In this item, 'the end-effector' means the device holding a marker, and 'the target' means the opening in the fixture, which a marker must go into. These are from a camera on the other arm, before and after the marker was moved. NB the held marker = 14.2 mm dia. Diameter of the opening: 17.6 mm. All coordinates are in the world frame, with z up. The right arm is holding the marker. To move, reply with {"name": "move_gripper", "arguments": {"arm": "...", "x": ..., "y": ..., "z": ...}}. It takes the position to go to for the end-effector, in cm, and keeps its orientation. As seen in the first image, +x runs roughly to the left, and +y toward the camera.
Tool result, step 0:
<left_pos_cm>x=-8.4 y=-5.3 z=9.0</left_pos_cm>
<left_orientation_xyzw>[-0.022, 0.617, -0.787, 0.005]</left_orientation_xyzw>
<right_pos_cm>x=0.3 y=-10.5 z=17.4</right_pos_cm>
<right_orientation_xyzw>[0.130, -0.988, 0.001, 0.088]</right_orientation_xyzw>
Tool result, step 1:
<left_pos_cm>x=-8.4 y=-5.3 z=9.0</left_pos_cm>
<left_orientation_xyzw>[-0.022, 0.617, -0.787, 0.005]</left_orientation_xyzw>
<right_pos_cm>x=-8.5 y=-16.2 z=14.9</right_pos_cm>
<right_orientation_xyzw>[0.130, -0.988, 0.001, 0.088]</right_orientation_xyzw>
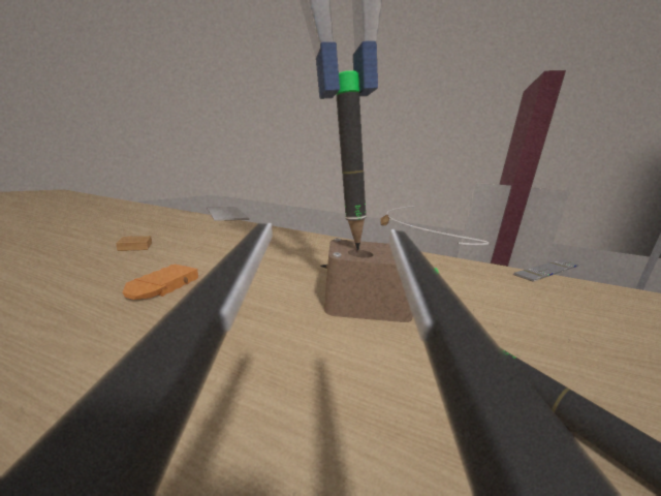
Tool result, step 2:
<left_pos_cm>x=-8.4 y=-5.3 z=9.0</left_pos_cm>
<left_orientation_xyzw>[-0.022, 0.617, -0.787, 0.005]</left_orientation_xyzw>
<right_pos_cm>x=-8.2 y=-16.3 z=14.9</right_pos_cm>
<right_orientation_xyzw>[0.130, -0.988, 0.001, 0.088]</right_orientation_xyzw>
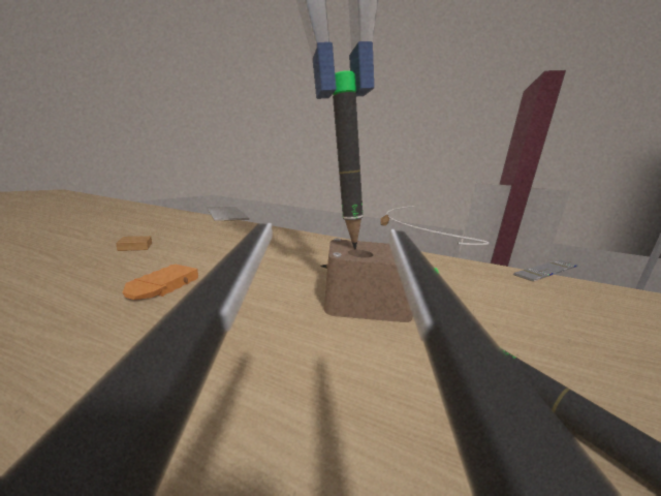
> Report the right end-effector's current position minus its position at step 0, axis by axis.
x=-8.5 y=-5.8 z=-2.5
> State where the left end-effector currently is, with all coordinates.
x=-8.4 y=-5.3 z=9.0
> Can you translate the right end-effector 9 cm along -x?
{"name": "move_gripper", "arguments": {"arm": "right", "x": -17.2, "y": -16.3, "z": 14.9}}
